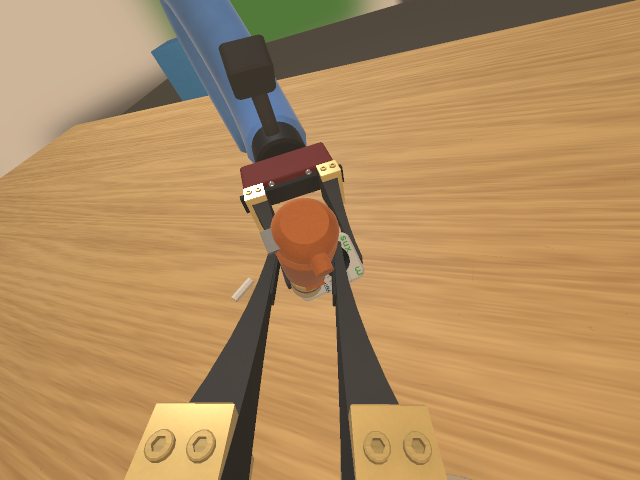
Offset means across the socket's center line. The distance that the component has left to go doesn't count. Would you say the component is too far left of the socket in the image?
Yes
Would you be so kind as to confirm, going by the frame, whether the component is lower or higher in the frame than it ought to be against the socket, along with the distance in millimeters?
Lower, 13.9 mm
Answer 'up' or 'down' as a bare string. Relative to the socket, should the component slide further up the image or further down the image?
up
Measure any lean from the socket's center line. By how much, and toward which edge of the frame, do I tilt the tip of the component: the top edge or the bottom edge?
10° toward the top edge
